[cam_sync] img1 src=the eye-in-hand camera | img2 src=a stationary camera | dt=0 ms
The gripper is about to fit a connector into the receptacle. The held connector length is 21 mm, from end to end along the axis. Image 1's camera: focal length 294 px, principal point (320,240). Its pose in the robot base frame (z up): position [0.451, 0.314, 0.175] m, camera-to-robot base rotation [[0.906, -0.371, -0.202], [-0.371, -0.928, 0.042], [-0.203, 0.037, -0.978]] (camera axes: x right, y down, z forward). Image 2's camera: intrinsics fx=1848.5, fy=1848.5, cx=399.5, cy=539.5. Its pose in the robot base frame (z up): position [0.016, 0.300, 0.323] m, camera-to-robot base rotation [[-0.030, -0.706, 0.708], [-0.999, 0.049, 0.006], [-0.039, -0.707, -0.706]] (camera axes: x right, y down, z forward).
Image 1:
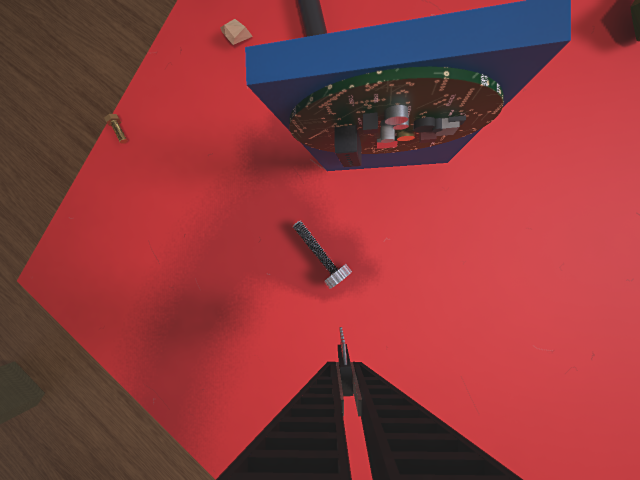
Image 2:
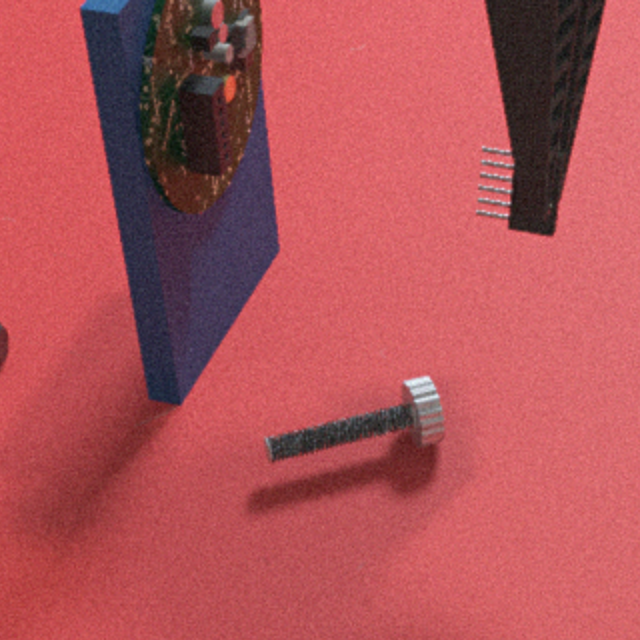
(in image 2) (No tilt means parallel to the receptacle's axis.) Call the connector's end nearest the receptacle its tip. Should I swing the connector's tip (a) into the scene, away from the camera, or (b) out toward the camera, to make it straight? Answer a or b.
a

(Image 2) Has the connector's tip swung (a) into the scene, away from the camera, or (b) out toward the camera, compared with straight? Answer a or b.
b

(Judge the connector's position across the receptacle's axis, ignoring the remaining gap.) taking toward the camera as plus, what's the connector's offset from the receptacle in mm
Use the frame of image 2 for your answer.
+4.0 mm

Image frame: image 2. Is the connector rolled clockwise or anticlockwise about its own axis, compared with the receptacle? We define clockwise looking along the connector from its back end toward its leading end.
clockwise

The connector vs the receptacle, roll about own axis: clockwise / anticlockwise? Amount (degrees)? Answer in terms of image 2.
11 degrees clockwise

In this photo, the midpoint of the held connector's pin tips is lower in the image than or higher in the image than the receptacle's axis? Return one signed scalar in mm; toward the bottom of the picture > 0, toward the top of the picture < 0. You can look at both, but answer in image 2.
3.0

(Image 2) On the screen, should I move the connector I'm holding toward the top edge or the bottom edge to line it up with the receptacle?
top
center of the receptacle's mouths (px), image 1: (349,160)
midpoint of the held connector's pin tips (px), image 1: (342,334)
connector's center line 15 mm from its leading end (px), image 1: (344,368)
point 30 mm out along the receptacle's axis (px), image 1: (351,232)
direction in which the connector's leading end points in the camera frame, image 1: [-0.08, -0.99, -0.06]
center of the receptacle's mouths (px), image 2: (222,128)
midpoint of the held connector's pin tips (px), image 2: (479,181)
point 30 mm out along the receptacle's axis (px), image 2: (326,145)
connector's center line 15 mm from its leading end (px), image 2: (536,190)
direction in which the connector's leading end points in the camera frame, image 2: [-0.96, -0.20, 0.20]
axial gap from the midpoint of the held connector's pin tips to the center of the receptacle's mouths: 74.0 mm
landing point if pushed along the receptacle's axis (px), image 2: (215,139)
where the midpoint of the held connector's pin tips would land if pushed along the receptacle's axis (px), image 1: (337,161)

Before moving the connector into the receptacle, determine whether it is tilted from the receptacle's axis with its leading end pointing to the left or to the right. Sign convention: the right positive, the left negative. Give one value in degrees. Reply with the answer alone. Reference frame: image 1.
-3
